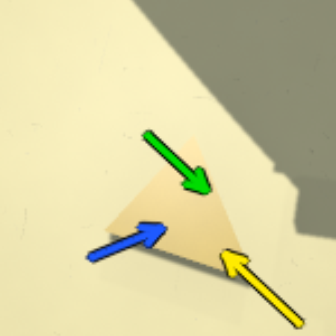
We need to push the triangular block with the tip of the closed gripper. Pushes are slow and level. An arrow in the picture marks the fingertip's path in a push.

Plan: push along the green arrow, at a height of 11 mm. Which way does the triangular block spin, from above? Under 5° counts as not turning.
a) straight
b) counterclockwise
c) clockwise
c
